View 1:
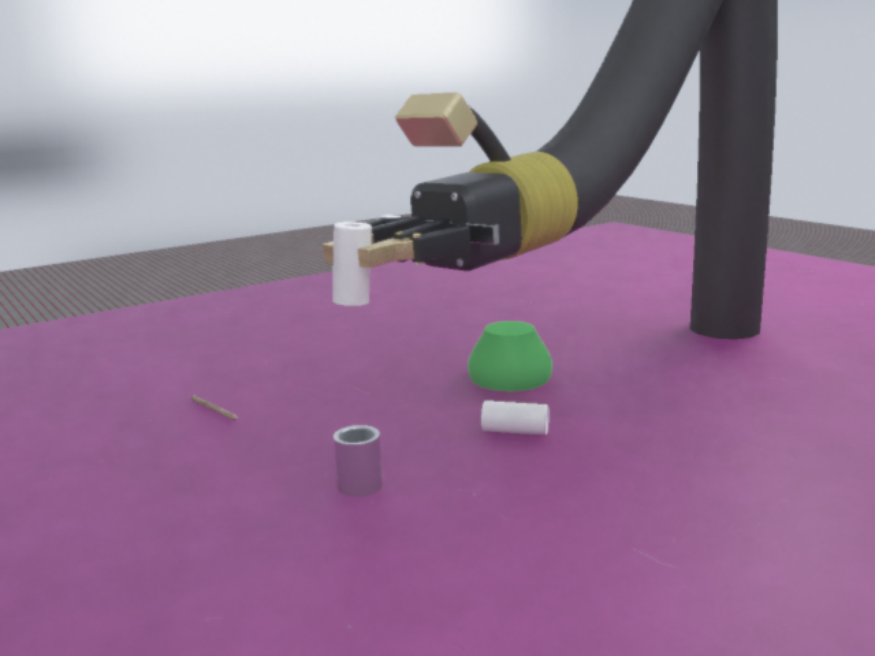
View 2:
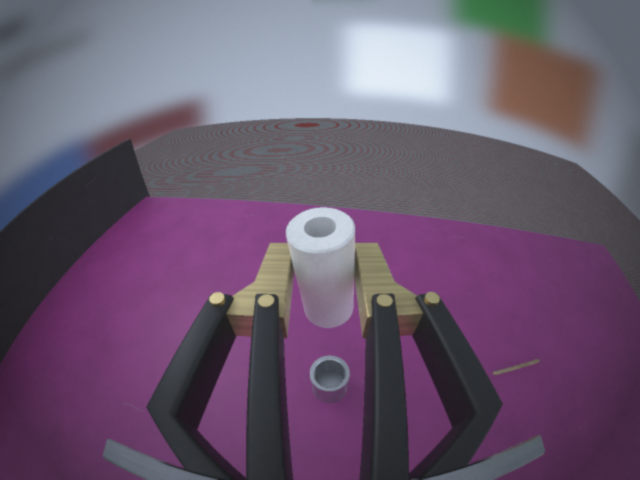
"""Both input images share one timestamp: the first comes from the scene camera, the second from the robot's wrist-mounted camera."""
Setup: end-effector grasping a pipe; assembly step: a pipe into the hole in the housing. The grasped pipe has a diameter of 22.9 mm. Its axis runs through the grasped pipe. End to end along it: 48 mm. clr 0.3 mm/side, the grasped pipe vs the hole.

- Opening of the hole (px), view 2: [329, 372]
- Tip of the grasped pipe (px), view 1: [350, 300]
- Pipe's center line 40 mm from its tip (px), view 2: [321, 244]
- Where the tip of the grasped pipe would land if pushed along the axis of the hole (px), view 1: [359, 433]
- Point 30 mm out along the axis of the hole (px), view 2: [329, 356]
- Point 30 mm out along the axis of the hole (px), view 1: [353, 392]
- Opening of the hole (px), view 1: [356, 434]
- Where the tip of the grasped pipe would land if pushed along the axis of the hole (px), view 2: [329, 375]
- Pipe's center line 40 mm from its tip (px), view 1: [352, 238]
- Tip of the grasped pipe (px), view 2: [328, 306]
